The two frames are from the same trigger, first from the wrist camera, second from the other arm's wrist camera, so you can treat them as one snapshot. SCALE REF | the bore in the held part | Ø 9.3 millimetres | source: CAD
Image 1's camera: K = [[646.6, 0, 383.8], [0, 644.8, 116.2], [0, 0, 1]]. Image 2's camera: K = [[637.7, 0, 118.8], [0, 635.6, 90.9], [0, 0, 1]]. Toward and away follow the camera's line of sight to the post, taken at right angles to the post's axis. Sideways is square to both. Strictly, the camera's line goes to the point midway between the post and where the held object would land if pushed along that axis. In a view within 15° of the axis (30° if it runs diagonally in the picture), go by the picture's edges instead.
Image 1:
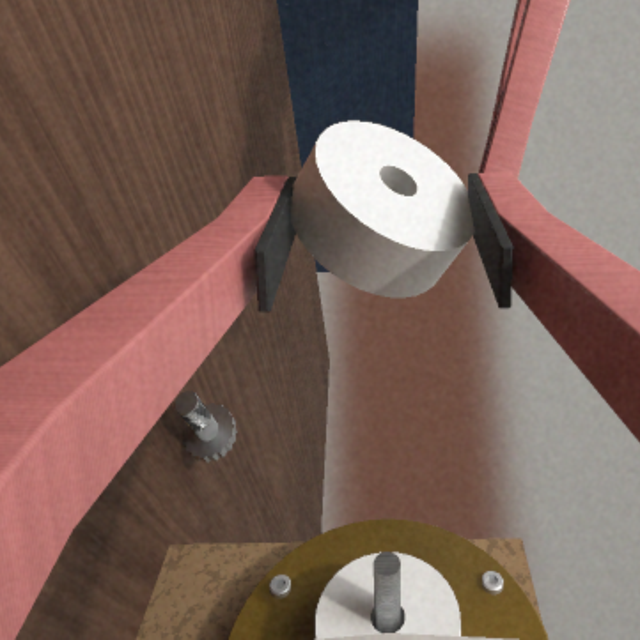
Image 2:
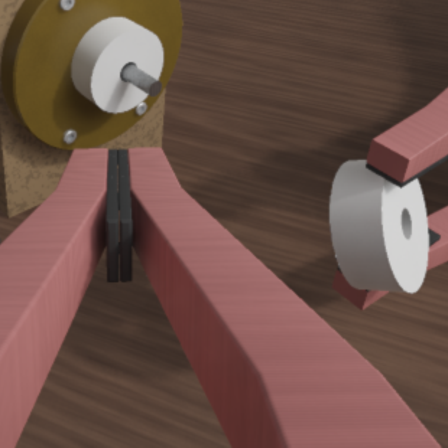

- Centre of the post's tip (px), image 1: (386, 563)
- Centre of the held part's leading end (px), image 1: (367, 227)
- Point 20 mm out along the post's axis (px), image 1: (385, 499)
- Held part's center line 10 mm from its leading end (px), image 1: (388, 196)
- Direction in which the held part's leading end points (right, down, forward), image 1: [-0.46, 0.75, 0.47]
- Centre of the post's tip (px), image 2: (155, 88)
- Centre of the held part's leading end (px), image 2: (356, 223)
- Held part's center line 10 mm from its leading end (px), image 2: (389, 223)
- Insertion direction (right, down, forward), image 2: [-0.61, -0.42, 0.68]
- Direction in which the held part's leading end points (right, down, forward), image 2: [-0.75, 0.14, 0.65]
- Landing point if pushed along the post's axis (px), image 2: (156, 94)
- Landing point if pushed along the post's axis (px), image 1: (375, 567)

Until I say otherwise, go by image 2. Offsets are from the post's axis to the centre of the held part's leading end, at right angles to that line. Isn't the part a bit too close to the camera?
No

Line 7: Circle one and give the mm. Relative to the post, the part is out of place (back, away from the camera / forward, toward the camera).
Back, away from the camera, 2.7 mm

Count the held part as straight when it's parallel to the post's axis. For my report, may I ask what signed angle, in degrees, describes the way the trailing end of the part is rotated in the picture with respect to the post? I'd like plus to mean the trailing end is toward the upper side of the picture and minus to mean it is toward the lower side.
+32.6°

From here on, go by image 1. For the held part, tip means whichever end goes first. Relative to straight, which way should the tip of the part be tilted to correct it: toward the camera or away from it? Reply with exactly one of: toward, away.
toward

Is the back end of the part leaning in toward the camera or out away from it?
toward

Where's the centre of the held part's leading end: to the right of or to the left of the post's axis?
Left

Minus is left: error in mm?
-3.1 mm
